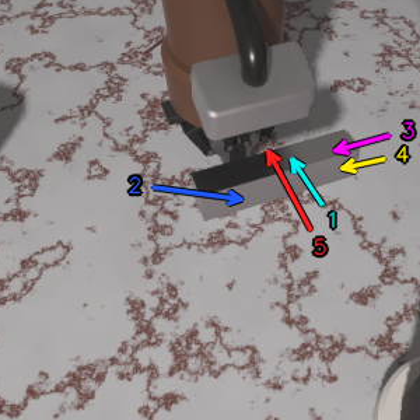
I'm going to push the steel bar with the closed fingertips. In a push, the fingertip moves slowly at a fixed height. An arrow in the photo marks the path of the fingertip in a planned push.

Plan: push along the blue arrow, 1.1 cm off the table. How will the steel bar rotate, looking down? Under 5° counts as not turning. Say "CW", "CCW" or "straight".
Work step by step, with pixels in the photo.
The push goes from (154, 187) to (240, 199).
In the photo, it goes mostly right.
The center of mass is at (275, 174).
The push's line passes below the center of mass.
Pushing right, below the center of mass, turns it counterclockwise.
Answer: CCW
